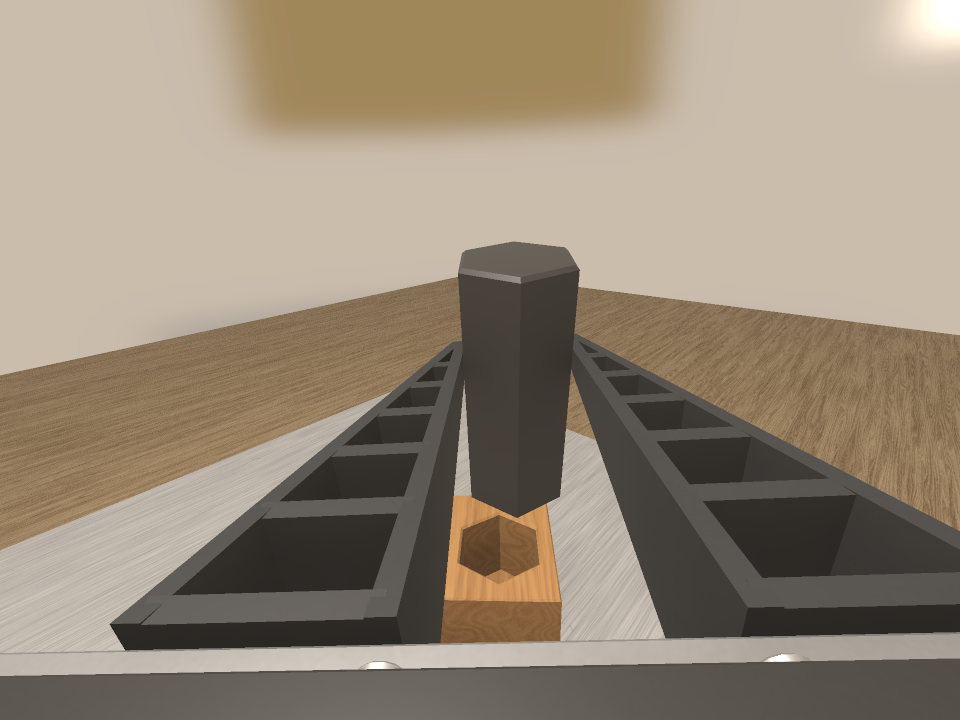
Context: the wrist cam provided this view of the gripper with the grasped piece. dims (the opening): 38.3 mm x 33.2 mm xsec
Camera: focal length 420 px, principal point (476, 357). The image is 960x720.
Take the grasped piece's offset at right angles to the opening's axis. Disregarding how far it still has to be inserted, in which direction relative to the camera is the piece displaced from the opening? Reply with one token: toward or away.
toward
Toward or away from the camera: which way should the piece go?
Away from the camera
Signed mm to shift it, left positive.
7 mm
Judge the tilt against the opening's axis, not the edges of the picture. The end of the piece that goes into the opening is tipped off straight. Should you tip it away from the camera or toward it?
toward
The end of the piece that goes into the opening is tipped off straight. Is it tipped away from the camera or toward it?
away
